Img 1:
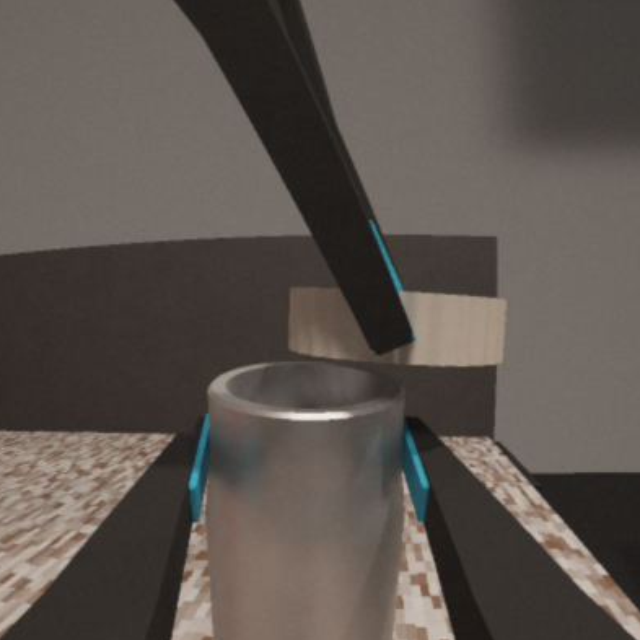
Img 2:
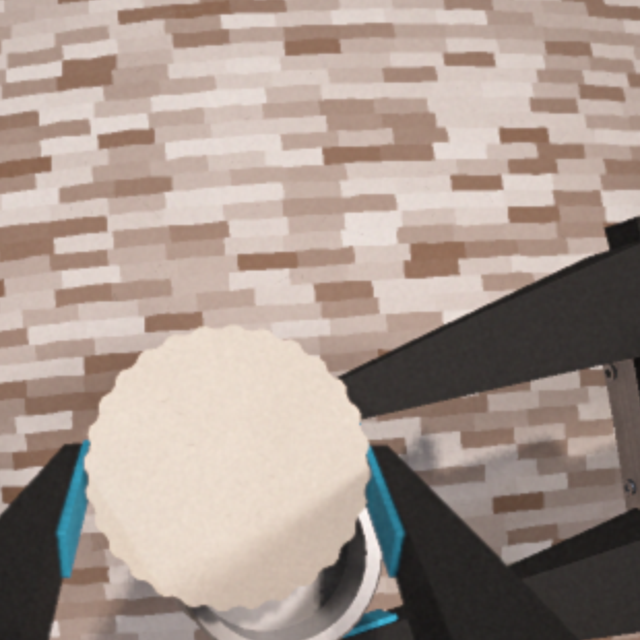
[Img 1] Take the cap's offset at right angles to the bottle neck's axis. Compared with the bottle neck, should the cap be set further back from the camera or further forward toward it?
Further forward
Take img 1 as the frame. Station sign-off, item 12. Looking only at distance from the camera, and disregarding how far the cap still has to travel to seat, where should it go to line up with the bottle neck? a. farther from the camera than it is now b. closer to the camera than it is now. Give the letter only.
b
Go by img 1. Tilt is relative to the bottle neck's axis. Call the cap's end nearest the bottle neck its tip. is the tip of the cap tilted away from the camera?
no
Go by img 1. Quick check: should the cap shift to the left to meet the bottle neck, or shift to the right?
It should shift to the left.
